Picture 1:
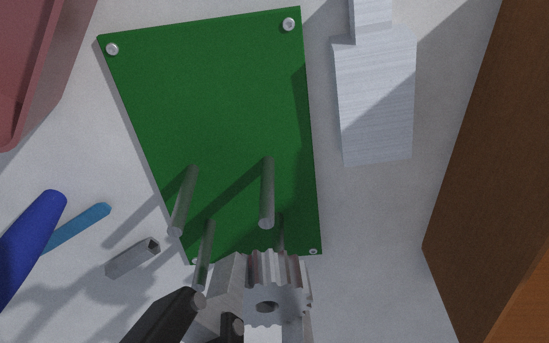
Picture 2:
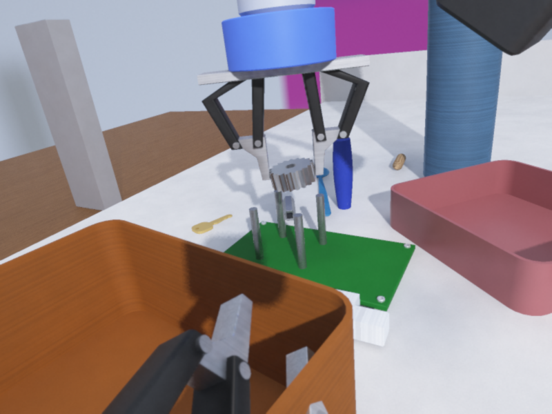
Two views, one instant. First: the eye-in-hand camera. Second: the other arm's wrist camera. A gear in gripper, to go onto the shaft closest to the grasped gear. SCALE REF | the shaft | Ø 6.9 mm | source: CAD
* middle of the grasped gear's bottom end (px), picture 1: (264, 274)
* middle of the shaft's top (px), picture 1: (266, 223)
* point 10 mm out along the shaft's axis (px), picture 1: (265, 241)
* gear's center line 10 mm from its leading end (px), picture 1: (266, 299)
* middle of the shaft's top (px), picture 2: (297, 215)
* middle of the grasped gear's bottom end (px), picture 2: (294, 182)
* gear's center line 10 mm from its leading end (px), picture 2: (291, 169)
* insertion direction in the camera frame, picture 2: [0.11, 0.91, 0.40]
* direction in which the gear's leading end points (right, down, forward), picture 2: [0.25, 0.89, 0.39]
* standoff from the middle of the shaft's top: 26 mm
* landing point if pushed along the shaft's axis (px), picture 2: (297, 214)
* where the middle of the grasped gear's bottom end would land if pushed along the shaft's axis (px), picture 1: (265, 224)

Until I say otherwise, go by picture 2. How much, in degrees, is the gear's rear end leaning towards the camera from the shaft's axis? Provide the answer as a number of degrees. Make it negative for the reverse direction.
0

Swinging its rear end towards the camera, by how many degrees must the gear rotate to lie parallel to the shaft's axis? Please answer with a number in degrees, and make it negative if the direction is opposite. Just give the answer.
0

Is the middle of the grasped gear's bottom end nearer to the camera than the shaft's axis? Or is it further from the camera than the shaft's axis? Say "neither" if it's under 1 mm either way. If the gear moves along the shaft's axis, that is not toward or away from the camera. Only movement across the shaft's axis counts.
neither

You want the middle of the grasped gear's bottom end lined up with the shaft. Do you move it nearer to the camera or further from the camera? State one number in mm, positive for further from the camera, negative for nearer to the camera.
0

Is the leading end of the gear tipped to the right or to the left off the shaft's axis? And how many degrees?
8° right
